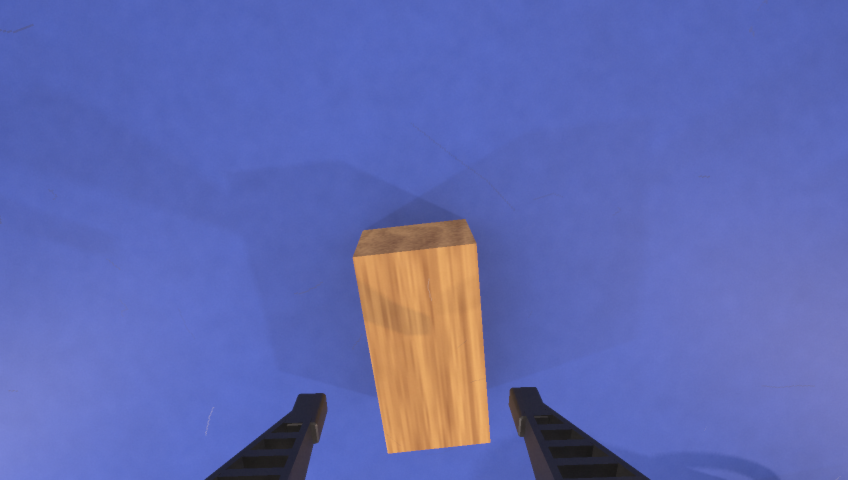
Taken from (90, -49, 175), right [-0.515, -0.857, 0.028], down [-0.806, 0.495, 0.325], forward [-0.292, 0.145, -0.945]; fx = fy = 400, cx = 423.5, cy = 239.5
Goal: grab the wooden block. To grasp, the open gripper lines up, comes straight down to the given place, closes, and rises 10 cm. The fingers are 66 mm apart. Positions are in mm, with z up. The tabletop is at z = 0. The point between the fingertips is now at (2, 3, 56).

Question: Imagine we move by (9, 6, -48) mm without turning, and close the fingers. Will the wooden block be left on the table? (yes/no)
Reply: yes
